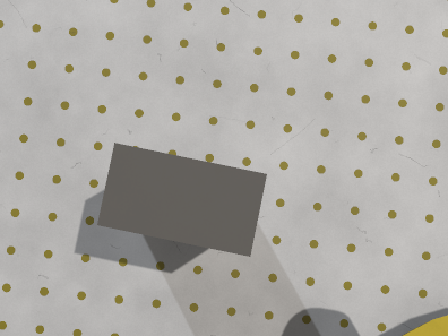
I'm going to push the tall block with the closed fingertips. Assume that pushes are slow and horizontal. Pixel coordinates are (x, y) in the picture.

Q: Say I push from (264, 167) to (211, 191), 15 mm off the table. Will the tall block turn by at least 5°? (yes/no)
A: yes
